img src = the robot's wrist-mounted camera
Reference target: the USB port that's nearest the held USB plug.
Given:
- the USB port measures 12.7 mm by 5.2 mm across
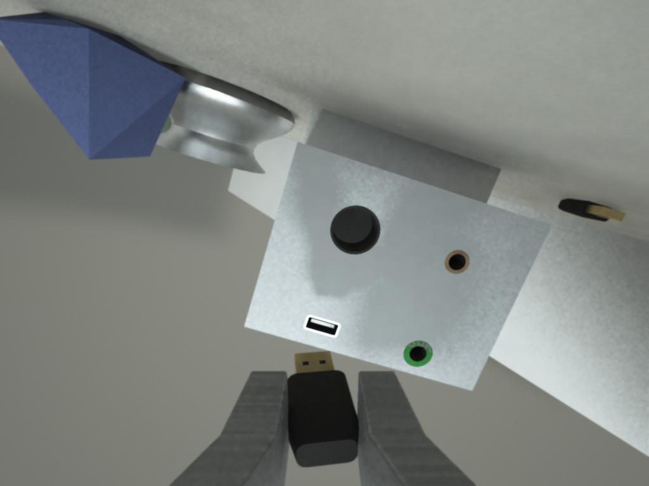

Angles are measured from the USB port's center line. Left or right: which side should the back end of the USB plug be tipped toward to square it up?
Left
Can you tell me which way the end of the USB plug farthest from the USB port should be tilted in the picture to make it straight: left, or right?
Left
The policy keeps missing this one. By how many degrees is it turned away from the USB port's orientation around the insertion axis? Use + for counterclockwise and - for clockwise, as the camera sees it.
18°
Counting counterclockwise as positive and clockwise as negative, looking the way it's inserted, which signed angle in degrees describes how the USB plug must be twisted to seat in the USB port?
-18°
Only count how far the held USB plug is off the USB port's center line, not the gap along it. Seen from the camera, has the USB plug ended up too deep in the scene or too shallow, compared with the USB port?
Too shallow
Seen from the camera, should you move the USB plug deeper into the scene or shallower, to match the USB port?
Deeper
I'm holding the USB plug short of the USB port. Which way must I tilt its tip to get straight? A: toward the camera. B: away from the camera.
B
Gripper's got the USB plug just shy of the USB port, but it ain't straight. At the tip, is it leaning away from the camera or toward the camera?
Toward
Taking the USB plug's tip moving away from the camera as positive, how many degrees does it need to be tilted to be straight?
3°
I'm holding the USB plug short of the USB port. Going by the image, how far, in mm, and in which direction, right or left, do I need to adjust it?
3 mm, right
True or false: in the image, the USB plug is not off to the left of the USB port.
False
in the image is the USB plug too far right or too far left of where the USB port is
too far left
